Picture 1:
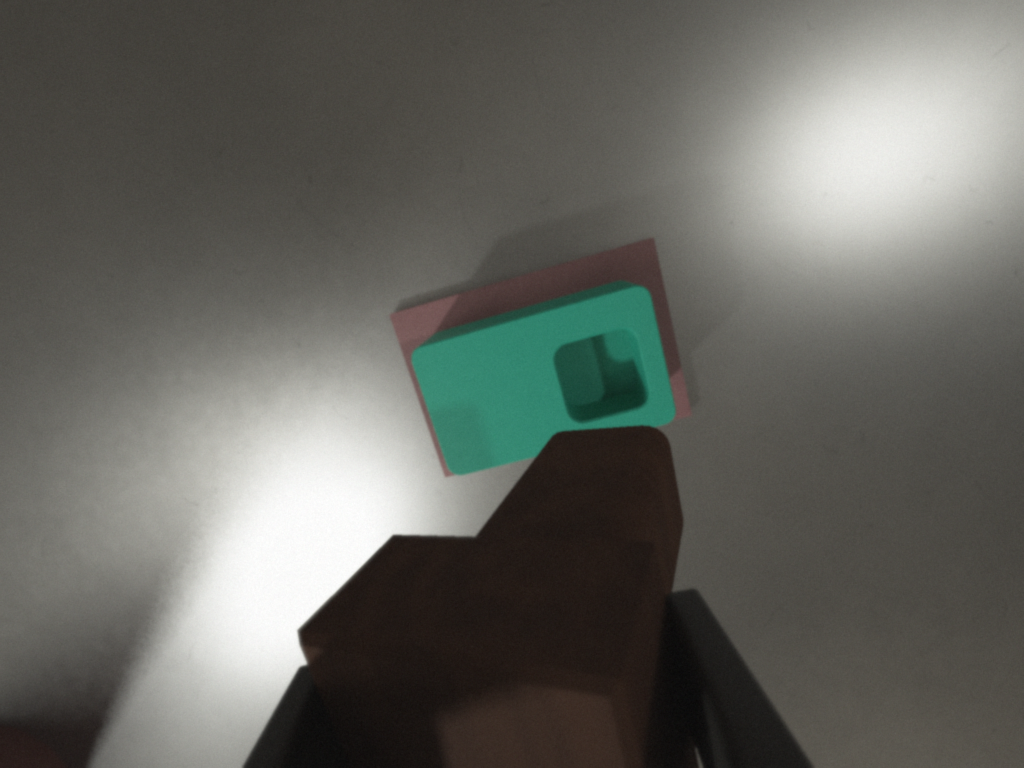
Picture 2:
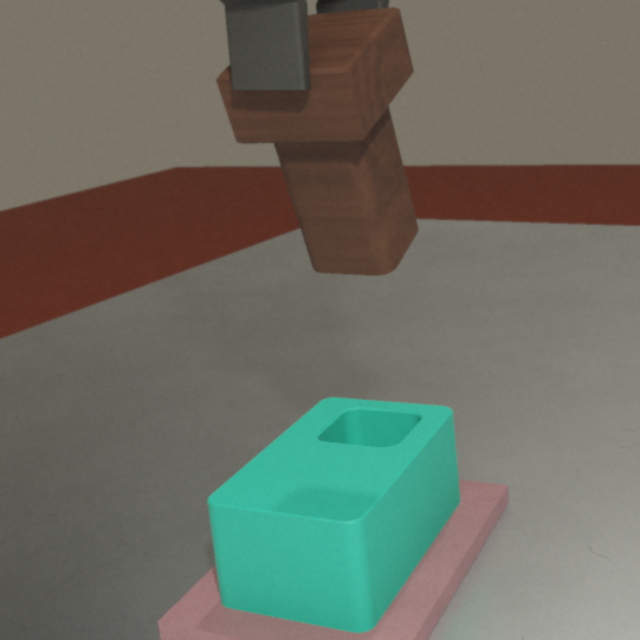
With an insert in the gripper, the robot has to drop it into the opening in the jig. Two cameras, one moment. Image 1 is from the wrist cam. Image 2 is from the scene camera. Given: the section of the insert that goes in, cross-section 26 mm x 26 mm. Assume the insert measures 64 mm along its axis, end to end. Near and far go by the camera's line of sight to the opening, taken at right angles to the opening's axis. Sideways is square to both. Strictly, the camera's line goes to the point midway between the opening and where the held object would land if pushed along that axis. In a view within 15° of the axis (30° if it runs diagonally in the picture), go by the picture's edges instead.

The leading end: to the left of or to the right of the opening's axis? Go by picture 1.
left
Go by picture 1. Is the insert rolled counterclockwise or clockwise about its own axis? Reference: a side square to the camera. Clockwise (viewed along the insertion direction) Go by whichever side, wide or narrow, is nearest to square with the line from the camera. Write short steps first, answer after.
Across its leading end, its midline runs from (556, 485) to (677, 483)
Square to the camera, that would run from (557, 458) to (673, 512)
So it's rolled about 31° counterclockwise
Answer: counterclockwise
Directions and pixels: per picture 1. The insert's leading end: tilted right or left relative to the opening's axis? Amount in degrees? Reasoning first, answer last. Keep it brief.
Leading end at (613, 484)
50 mm back along its center line: (527, 683)
If it were straight, that would be at (679, 674)
The difference has a component of 148.1 px left
At about 8.16 px/mm, that's 148.1 / 8.16 = 18.1 mm
Its tail end leans asin(18.1 / 50) = 21° that way, so its leading end points right
Answer: 21° right
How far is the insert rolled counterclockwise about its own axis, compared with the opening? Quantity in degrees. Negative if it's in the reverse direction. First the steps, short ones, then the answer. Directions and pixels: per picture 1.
Across its leading end, its midline runs from (556, 485) to (677, 483)
Matched to the opening, that would run from (556, 487) to (676, 480)
So it's rolled about 2° clockwise
Answer: -2
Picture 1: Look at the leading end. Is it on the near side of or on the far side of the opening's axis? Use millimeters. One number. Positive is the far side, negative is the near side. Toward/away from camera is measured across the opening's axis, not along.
6.6
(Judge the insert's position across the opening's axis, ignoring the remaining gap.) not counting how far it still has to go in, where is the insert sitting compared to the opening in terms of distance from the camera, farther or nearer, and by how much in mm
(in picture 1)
farther, 6.6 mm
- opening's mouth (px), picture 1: (602, 376)
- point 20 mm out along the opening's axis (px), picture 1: (611, 393)
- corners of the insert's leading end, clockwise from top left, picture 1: (543, 432), (666, 423), (687, 539), (568, 536)
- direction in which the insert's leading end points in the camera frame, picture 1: [0.39, -0.33, 0.86]
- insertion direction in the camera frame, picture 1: [0.04, -0.25, 0.97]
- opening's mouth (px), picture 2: (369, 426)
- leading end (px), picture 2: (365, 247)
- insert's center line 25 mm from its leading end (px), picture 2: (345, 172)
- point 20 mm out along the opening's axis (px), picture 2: (363, 363)
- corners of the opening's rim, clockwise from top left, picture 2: (312, 439), (348, 406), (425, 413), (393, 447)
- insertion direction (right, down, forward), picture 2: [0.11, 0.98, 0.18]
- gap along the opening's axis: 57.9 mm
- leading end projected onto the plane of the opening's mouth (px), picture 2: (384, 438)
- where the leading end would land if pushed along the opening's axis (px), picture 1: (585, 405)
